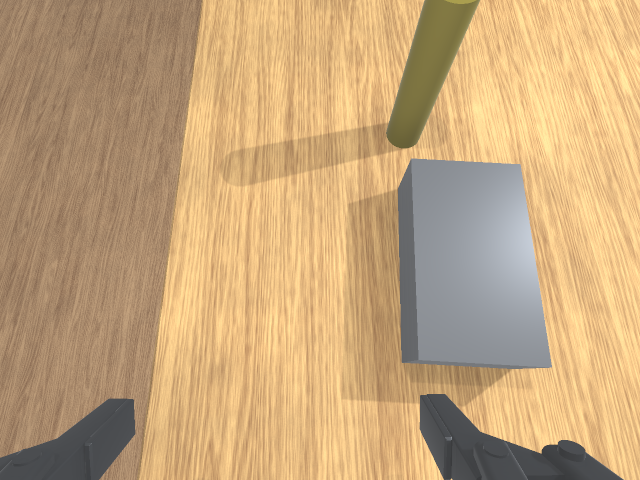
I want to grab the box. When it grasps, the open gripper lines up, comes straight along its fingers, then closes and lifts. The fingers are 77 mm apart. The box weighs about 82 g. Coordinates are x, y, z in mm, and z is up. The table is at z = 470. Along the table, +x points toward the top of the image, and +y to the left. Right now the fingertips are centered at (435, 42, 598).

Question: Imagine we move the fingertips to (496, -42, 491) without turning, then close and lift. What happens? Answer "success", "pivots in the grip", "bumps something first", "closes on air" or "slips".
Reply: bumps something first

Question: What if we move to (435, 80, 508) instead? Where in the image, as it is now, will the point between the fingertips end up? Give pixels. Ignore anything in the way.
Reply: (220, 396)

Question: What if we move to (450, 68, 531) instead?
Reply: (237, 362)

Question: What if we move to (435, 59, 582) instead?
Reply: (229, 409)

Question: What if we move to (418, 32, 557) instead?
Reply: (316, 453)

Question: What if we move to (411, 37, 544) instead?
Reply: (302, 468)

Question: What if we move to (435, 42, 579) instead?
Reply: (283, 408)
